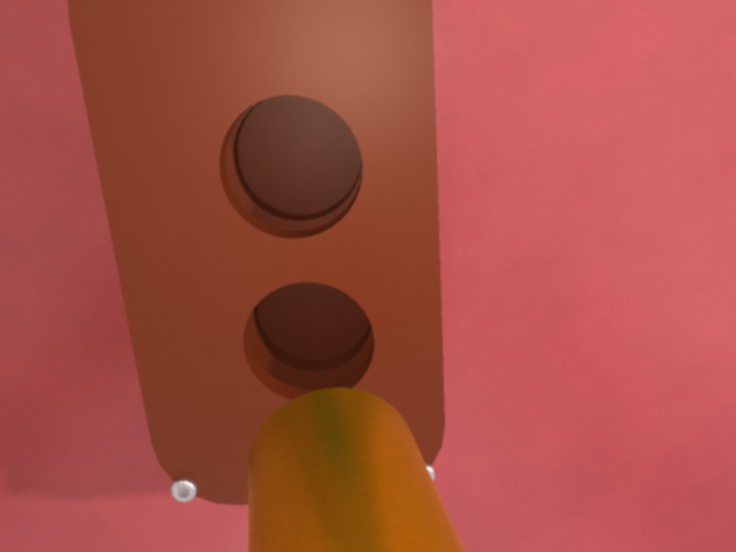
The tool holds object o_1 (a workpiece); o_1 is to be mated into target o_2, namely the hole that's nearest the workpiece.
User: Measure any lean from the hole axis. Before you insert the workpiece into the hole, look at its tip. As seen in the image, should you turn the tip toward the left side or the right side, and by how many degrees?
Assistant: The right side, 9 degrees

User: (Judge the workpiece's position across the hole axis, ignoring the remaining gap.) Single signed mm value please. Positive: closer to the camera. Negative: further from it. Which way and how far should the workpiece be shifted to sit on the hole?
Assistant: 3.8

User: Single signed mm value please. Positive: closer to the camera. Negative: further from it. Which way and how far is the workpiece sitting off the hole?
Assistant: -3.8

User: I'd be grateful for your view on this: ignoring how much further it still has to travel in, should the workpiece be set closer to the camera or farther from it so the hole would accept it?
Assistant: closer

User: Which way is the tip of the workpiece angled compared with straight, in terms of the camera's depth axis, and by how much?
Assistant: Away from the camera, 2°

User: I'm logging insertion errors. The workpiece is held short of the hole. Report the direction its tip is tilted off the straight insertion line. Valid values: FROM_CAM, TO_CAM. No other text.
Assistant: FROM_CAM

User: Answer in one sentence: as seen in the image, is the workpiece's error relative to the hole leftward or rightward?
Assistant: Its error is rightward.

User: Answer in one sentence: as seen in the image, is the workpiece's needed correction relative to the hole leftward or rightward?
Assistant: Its needed correction is leftward.

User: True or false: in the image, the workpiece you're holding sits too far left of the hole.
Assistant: False
